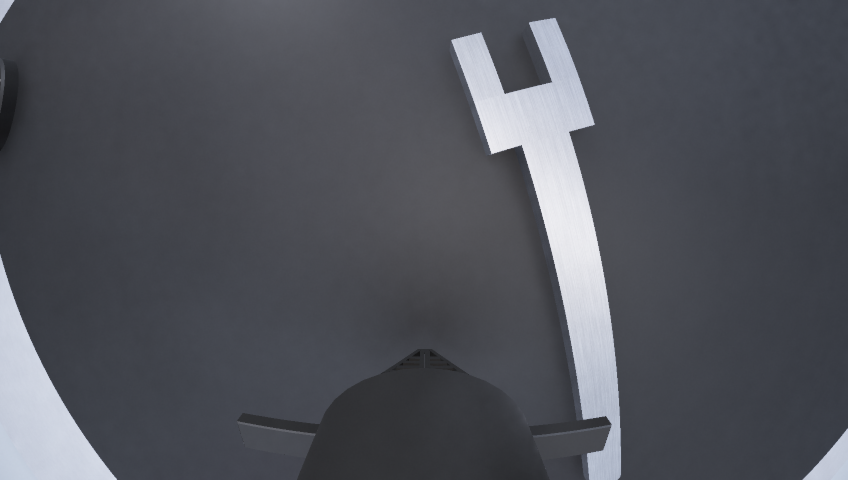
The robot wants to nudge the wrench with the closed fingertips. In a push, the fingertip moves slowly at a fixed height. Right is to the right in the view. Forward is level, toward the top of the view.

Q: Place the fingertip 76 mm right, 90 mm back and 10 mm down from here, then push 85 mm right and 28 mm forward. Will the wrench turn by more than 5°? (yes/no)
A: yes
